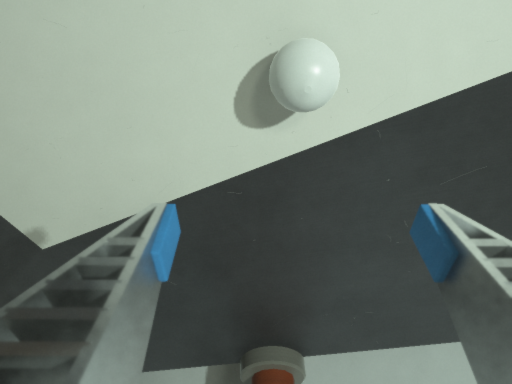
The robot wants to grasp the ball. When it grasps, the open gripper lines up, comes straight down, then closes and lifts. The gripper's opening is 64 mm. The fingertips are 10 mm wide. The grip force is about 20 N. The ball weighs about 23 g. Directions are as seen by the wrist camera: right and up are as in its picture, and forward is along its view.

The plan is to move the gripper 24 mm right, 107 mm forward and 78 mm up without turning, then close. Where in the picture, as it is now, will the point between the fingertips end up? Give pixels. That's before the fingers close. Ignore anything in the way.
(314, 72)

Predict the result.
It's held firmly, and lifts cleanly.

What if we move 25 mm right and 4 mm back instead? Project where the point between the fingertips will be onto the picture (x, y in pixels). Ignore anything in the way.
(393, 219)

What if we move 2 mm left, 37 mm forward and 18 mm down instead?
(278, 256)
